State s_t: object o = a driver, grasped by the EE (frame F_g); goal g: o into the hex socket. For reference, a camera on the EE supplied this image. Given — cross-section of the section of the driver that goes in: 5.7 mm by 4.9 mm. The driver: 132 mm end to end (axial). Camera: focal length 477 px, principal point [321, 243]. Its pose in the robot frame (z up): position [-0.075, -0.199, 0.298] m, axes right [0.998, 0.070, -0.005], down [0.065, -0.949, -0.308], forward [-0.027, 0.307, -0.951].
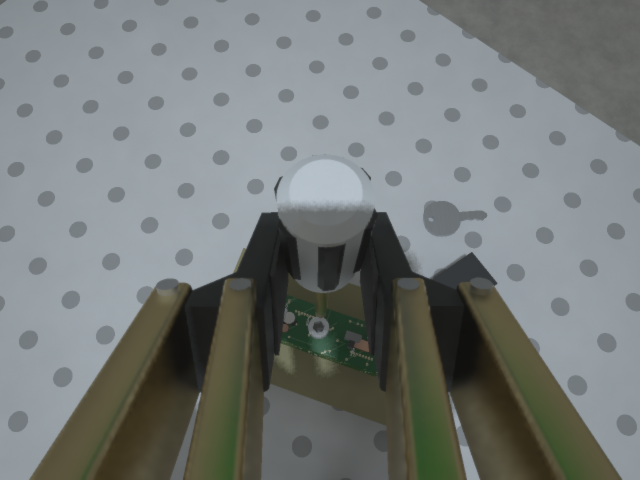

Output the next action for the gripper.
Twist the driver 19° clockwise, as seen from its top. Shift the driver 1.2 mm left and 3.6 mm down in the image. Then push it straight in.

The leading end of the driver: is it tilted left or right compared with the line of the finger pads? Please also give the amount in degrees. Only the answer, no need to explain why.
1° left

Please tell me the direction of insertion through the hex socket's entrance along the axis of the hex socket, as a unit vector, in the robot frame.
[0.00, 0.00, -1.00]

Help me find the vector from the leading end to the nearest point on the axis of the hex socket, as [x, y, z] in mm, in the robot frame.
[-1.0, -3.7, 0.0]

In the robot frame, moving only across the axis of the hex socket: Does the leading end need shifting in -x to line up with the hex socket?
yes
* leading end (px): [320, 313]
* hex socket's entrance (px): [318, 326]
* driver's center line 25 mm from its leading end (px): [321, 301]
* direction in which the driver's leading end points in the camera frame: [-0.01, 0.34, 0.94]
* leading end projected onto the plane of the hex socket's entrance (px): [321, 319]
